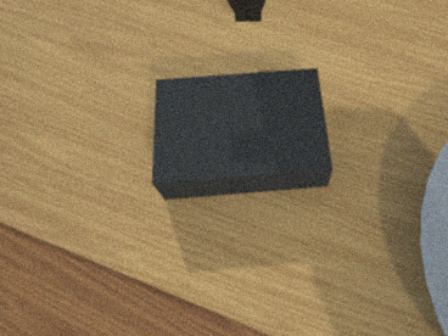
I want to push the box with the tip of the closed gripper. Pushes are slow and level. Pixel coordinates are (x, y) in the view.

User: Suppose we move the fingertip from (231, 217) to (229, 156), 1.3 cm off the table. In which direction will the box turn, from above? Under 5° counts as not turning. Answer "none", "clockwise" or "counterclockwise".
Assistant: clockwise
